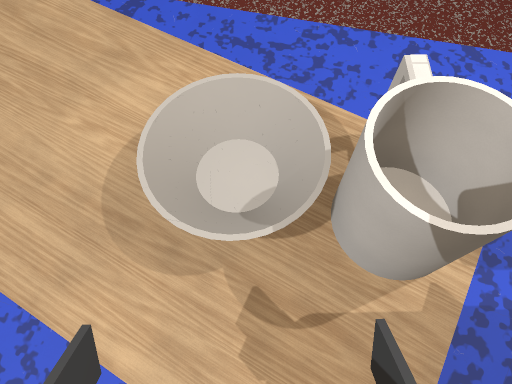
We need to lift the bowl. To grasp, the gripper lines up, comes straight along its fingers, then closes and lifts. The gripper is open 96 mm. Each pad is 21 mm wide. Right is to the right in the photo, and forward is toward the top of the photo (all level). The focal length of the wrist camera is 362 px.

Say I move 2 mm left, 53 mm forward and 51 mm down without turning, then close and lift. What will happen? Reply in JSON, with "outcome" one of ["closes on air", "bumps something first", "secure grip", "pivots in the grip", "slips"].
{"outcome": "slips"}

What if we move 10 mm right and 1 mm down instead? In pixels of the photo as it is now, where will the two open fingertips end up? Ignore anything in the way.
(127, 347) and (400, 342)
